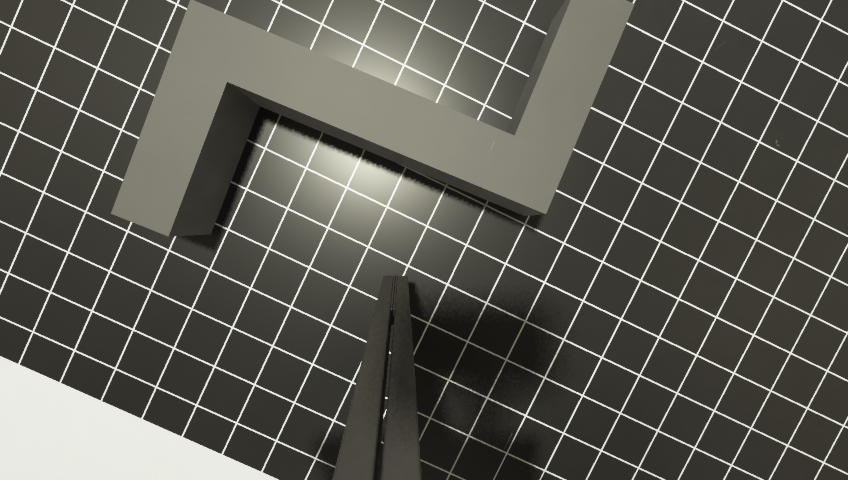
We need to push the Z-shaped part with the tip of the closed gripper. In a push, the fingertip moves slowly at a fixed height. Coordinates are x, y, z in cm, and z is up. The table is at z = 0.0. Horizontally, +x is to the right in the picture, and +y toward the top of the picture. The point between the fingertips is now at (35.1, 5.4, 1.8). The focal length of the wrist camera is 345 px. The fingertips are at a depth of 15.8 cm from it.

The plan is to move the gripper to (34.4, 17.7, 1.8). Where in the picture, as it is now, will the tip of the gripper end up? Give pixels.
(379, 6)

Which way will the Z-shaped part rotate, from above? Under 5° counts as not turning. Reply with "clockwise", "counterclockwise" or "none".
counterclockwise

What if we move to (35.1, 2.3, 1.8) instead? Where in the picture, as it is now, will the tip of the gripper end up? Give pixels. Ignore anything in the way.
(396, 349)
